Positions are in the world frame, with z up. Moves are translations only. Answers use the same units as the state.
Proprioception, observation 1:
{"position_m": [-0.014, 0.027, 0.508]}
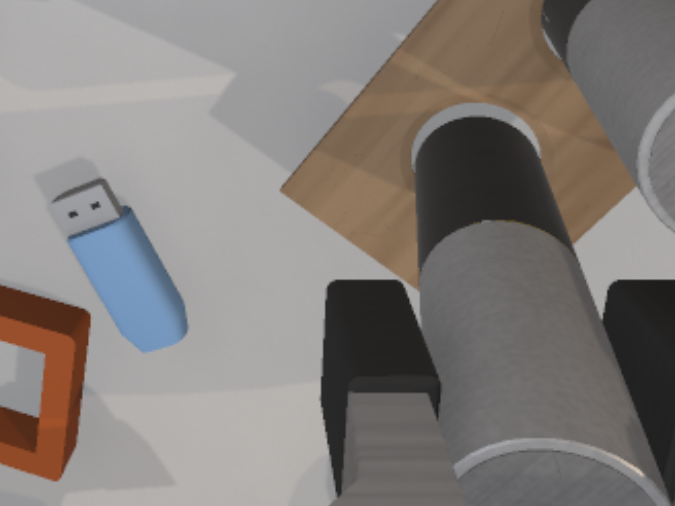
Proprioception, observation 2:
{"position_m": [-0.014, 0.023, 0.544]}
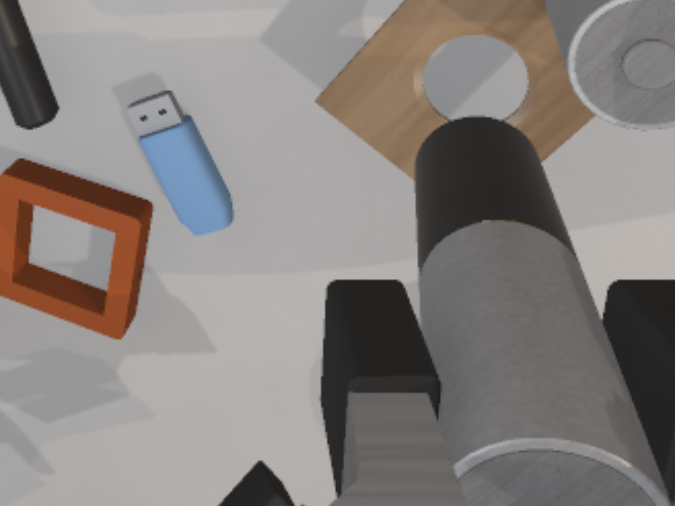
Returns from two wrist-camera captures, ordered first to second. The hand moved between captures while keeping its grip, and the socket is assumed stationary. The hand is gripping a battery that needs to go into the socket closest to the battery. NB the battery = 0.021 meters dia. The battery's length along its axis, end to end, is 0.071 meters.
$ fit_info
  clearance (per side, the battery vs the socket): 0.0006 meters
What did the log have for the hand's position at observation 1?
[-0.014, 0.027, 0.508]
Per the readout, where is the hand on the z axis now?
0.544 m
